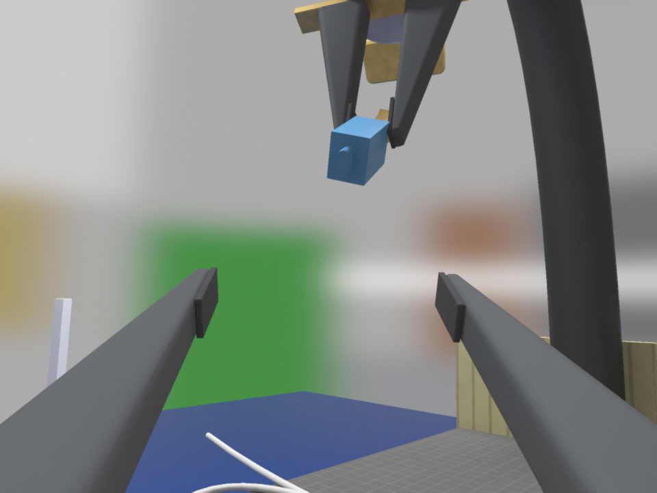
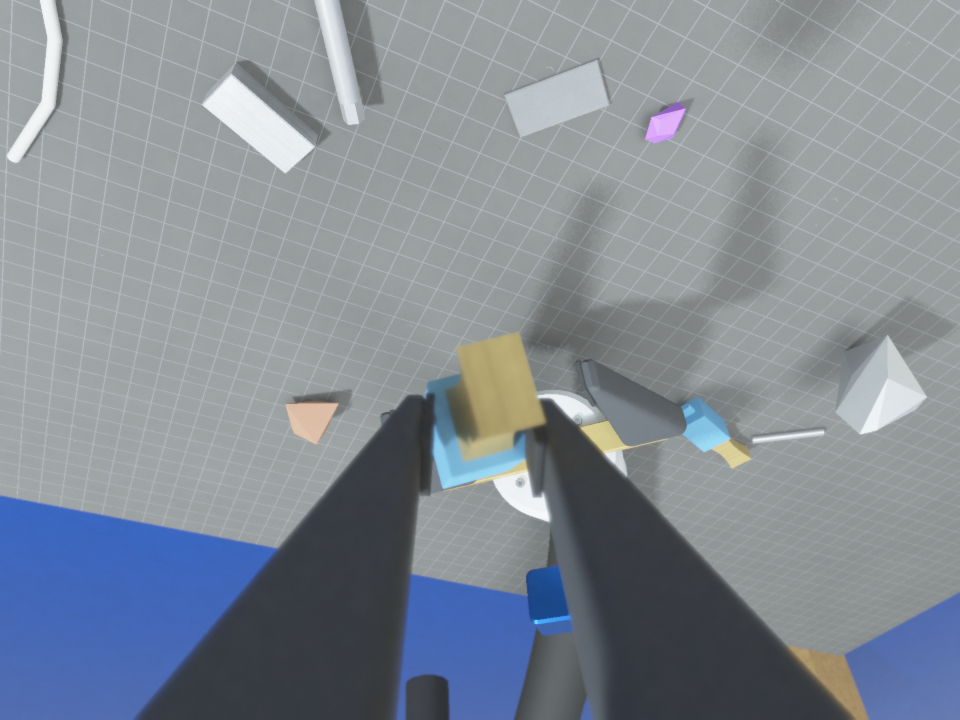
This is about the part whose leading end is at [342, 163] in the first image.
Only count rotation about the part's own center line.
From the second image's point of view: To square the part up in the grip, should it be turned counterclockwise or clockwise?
Clockwise
